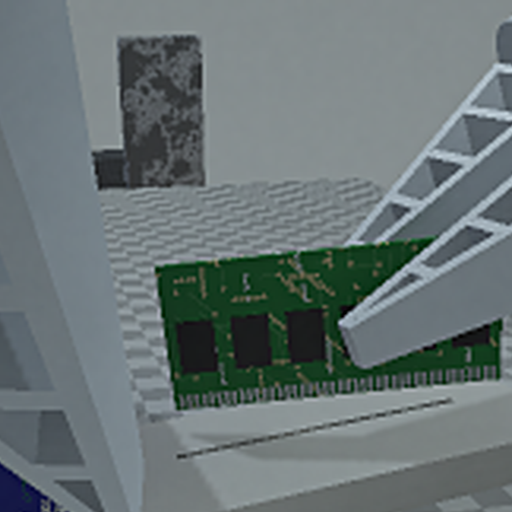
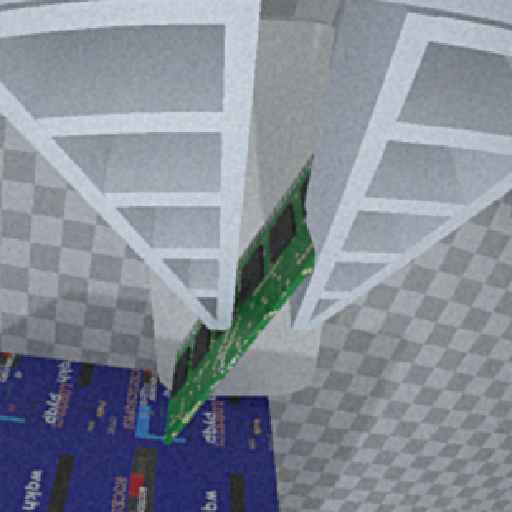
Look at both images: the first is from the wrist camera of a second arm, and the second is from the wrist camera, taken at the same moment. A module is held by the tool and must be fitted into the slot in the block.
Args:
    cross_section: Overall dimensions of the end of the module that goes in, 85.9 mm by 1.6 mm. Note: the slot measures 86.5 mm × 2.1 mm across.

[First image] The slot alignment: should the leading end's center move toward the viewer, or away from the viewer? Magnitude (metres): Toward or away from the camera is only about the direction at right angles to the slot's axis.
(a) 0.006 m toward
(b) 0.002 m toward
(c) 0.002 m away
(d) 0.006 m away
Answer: c

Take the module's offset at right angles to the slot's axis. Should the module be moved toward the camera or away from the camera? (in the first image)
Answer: away from the camera

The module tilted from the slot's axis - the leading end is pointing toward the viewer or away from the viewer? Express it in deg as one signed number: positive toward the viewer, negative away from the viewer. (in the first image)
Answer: 0.7

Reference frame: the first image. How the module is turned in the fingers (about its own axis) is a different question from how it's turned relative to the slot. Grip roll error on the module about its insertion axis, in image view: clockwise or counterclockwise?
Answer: clockwise

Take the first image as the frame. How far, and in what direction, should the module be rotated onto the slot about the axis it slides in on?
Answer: 26.9 degrees counterclockwise

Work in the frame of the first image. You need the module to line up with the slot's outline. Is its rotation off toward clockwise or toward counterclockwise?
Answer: It's off toward clockwise.

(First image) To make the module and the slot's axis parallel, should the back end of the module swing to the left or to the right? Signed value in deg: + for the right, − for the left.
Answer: 5.9

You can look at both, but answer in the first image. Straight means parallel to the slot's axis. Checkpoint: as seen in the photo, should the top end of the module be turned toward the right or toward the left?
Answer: right

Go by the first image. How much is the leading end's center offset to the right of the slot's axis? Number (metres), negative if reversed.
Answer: 0.003

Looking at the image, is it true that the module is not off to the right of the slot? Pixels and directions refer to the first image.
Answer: No
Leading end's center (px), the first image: [336, 394]
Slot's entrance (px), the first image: [323, 426]
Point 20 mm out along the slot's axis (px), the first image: [325, 355]
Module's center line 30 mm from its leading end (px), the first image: [329, 279]
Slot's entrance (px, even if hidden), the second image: [229, 242]
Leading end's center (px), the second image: [243, 256]
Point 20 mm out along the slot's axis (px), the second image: [231, 280]
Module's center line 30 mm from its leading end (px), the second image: [241, 330]
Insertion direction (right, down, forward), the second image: [-0.01, -0.65, 0.76]
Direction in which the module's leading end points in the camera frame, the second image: [0.06, -0.71, 0.71]
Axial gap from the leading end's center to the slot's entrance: 0.010 m
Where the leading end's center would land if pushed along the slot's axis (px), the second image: [242, 238]
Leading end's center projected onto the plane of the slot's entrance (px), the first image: [335, 430]

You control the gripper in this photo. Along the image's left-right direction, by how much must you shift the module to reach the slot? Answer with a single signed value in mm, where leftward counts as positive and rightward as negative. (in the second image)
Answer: +4 mm

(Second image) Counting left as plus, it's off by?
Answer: -4 mm
